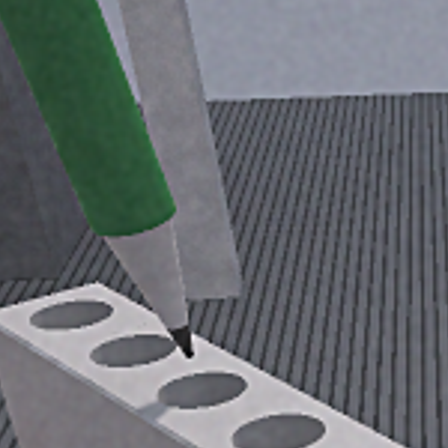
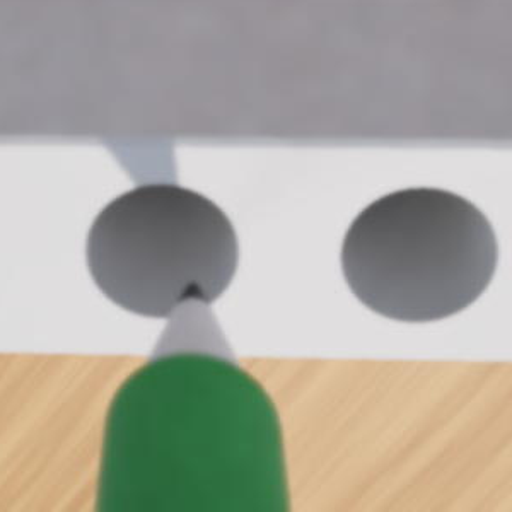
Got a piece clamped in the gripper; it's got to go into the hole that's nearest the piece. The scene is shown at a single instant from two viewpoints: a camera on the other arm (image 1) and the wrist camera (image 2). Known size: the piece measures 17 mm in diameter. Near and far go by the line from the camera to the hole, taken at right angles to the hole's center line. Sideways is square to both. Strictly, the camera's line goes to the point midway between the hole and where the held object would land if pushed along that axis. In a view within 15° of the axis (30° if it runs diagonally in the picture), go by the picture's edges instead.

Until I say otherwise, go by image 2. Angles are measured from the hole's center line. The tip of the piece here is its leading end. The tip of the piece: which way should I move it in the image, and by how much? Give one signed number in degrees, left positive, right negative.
2°
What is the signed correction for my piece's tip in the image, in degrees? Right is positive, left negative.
-2°
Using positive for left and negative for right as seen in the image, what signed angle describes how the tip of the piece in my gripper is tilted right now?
-2°
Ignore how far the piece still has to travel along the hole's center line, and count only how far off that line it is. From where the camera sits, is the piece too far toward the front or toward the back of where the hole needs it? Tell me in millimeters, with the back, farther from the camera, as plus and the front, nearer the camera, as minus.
+0.8 mm
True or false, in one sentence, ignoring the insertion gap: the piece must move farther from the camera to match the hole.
False, it must not move farther from the camera.
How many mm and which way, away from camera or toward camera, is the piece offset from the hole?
0.8 mm away from the camera.
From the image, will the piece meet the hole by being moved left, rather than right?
Yes
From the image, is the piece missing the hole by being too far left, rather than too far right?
No
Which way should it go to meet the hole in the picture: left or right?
Left
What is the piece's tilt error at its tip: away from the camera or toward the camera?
The tip is off by 10° away from the camera.
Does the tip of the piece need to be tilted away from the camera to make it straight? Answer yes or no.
no
